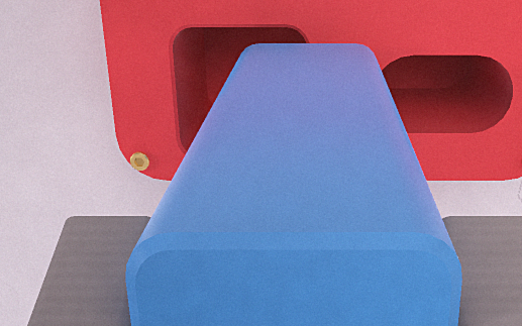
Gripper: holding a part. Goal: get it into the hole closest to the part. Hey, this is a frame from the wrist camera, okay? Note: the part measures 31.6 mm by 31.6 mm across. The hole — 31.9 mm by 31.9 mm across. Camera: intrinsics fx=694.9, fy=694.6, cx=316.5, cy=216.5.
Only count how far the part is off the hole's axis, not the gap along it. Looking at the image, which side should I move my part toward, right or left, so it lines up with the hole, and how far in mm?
Left, 16.2 mm
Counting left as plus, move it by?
16.2 mm
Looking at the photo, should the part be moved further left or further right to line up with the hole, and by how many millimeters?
Further left, 16.2 mm
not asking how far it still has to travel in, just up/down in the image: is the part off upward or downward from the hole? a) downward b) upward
a
